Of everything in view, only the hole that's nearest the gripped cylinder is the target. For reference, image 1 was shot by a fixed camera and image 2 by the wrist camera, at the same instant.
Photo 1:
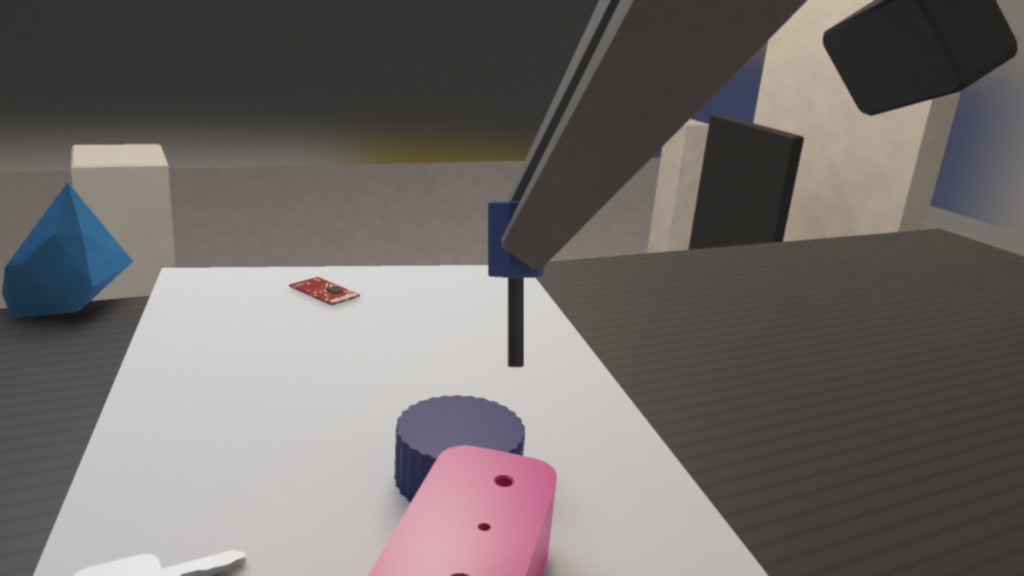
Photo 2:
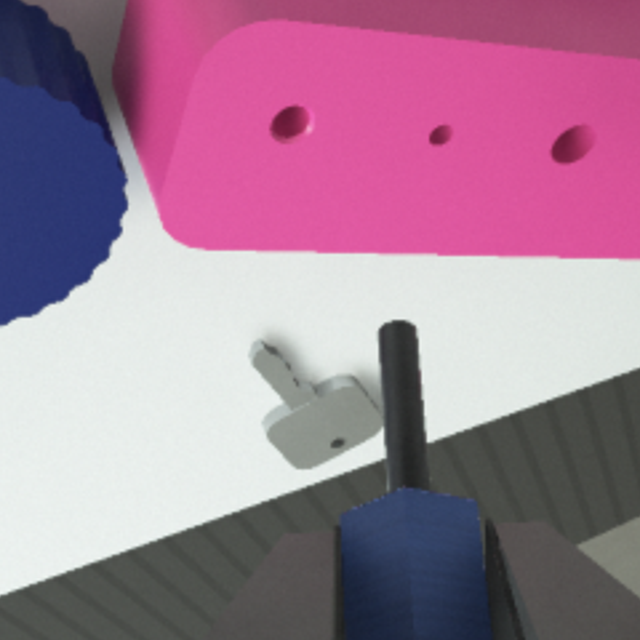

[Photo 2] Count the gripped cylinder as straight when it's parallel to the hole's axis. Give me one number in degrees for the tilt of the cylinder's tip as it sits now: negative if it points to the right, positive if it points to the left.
-17°
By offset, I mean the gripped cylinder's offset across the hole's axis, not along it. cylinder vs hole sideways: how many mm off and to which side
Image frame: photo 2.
0.7 mm, right
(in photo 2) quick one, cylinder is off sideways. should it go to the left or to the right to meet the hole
to the left
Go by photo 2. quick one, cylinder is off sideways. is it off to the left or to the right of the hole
to the right
